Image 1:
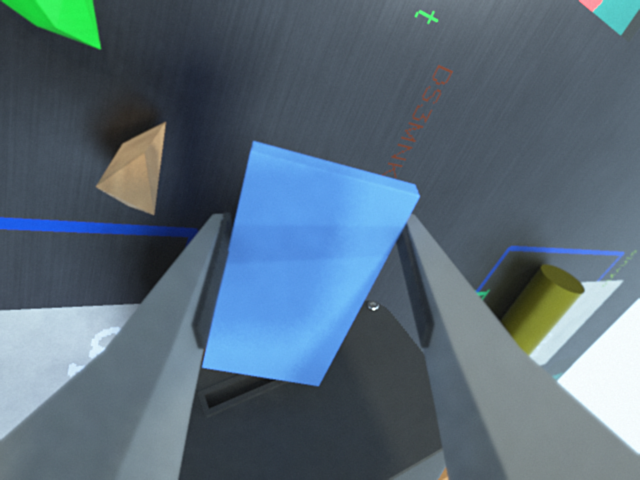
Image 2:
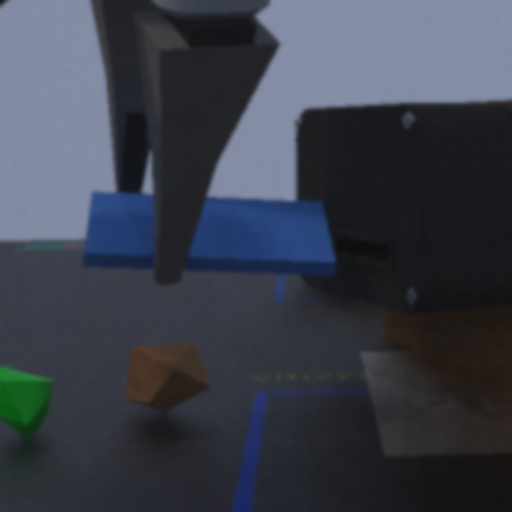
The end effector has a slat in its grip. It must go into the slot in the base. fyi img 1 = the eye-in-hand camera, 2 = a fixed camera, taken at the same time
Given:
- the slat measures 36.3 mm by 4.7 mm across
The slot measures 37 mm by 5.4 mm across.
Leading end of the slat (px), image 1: (262, 370)
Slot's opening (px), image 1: (260, 378)
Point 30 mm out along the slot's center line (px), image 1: (254, 323)
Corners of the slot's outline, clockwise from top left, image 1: (204, 394), (306, 351), (313, 363), (208, 408)
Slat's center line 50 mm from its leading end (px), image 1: (306, 252)
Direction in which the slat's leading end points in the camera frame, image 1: [-0.29, 0.75, 0.59]
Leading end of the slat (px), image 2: (328, 237)
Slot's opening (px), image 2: (361, 249)
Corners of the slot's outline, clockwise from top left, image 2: (337, 236), (388, 245), (388, 263), (337, 253)
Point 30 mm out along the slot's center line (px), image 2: (273, 255)
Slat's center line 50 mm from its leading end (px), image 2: (166, 230)
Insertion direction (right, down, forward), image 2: [0.91, 0.04, 0.42]
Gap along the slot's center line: 11.7 mm
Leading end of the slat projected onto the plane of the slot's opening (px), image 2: (361, 235)
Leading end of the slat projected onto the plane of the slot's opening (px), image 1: (264, 390)
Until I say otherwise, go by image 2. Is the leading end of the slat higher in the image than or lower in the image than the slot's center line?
Higher
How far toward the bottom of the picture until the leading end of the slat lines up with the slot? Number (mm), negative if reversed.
+4.4
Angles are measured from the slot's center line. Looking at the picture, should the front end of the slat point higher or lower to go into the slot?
higher
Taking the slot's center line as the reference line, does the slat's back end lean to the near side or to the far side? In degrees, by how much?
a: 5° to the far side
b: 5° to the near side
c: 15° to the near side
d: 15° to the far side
d
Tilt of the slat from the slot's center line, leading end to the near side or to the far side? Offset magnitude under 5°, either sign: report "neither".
Near side
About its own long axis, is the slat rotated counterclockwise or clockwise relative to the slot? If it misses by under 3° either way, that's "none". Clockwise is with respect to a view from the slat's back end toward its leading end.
Clockwise
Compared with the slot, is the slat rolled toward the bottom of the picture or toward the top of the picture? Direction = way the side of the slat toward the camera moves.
Down
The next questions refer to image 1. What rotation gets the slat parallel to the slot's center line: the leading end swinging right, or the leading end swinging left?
Right
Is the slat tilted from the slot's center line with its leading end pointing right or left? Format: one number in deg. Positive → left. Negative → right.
+16
